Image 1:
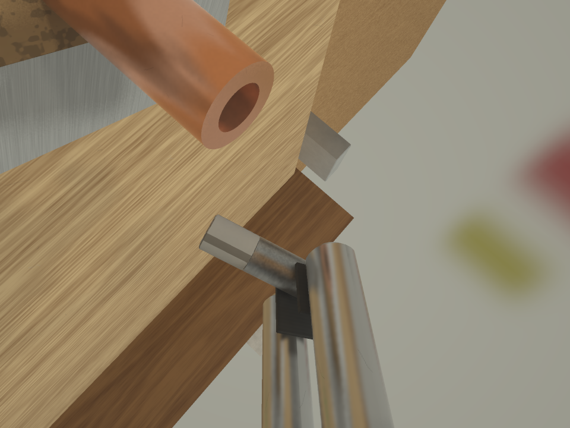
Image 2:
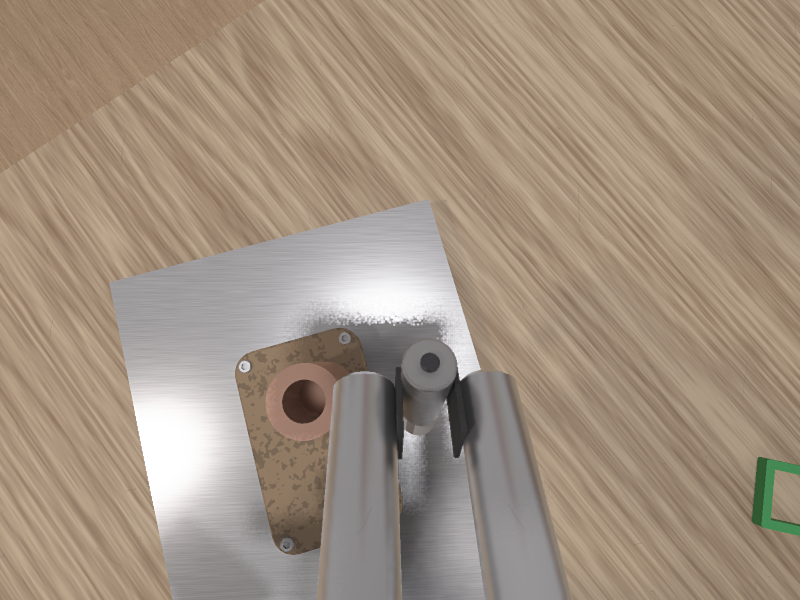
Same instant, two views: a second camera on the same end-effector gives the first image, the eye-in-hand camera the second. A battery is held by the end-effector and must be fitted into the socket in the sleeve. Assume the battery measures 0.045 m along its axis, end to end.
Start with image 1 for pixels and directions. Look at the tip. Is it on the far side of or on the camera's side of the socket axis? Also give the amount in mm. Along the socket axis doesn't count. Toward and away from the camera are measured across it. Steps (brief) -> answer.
Tip at (207, 230), socket at (239, 108)
Gap along the axis ≈ 8.1 mm
Pushed straight in, it lands at (186, 210)
Its miss has a component of 29.6 px away from the camera
Scale that way ≈ 1.55 px/mm
Offset = 29.6 / 1.55 = 19.1 mm
Final answer: far side, 19.1 mm
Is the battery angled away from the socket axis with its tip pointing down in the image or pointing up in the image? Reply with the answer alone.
down
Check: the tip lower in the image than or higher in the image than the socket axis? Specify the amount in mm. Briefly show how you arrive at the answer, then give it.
Tip at (207, 230), socket at (239, 108)
Gap along the axis ≈ 8.1 mm
Pushed straight in, it lands at (186, 210)
Its miss has a component of 110.4 px down in the image
Scale that way ≈ 4.08 px/mm
Offset = 110.4 / 4.08 = 27.1 mm
Final answer: lower, 27.1 mm
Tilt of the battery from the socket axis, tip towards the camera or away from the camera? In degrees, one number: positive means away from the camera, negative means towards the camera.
-14
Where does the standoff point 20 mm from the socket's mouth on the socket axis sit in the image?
(308, 167)
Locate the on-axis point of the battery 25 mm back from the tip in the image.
(287, 272)
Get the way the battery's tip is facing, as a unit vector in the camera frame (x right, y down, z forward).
[-0.87, -0.47, -0.14]
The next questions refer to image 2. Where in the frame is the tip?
(417, 416)
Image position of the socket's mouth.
(303, 401)
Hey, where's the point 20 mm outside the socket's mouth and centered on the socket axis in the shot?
(289, 409)
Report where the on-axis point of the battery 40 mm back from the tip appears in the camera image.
(428, 370)
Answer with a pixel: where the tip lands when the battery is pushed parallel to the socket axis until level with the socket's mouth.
(415, 412)
